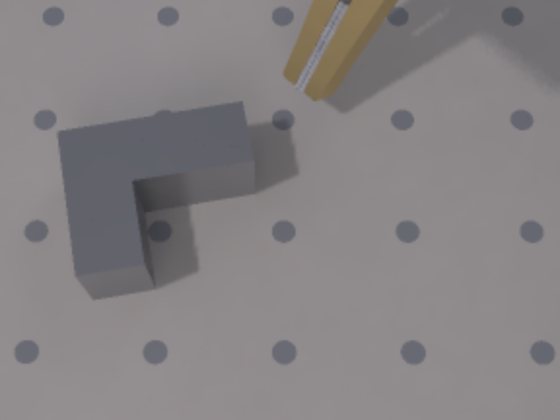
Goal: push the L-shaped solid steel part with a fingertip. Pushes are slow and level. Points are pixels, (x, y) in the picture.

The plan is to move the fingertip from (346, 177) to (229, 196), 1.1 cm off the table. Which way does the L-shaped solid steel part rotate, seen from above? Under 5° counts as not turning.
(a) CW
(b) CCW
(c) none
c
